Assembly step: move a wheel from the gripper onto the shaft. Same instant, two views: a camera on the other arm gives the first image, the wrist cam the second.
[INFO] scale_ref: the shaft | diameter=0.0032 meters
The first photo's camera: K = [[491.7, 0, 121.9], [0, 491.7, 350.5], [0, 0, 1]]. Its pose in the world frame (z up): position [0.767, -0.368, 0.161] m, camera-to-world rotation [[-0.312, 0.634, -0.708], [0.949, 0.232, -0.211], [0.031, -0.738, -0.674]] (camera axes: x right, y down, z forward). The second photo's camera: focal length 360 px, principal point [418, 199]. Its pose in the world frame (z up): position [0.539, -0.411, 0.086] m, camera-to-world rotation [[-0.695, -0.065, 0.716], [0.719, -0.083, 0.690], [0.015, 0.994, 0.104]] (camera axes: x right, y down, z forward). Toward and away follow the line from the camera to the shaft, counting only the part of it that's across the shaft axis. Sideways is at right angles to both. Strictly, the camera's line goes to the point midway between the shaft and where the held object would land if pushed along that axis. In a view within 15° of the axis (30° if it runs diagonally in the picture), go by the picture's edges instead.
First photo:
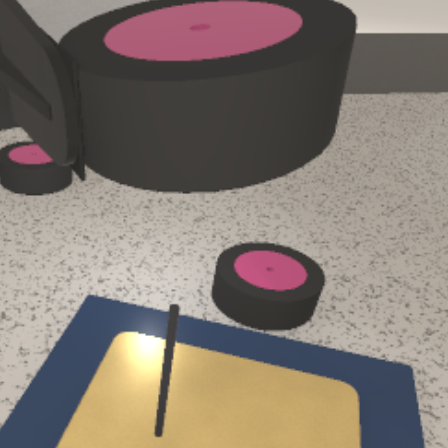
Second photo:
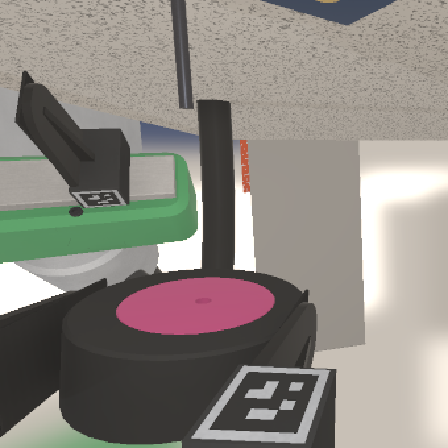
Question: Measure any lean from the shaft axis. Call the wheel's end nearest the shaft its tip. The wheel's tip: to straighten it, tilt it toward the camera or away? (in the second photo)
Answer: Away, by 5°.
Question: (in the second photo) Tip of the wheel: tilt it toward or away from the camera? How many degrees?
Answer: Away, 5°
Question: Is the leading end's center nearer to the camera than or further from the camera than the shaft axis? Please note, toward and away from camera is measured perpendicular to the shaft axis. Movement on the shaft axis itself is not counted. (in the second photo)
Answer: further
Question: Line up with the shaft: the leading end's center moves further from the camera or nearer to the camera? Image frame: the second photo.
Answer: nearer
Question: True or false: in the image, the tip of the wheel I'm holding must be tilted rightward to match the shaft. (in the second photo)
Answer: False
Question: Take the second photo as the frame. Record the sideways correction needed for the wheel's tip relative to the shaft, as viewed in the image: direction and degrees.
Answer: Left, 7°
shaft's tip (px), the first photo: [174, 306]
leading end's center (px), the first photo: [199, 129]
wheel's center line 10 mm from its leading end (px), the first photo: [199, 81]
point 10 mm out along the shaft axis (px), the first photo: [178, 279]
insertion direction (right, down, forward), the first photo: [-0.03, 0.74, 0.67]
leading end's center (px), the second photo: [203, 300]
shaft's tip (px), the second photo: [186, 108]
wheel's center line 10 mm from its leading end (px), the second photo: [200, 334]
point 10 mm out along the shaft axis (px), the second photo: [189, 147]
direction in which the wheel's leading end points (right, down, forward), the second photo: [0.14, -0.98, -0.11]
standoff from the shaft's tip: 0.0525 m
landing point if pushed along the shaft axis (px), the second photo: [188, 110]
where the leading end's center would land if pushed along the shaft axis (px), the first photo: [175, 314]
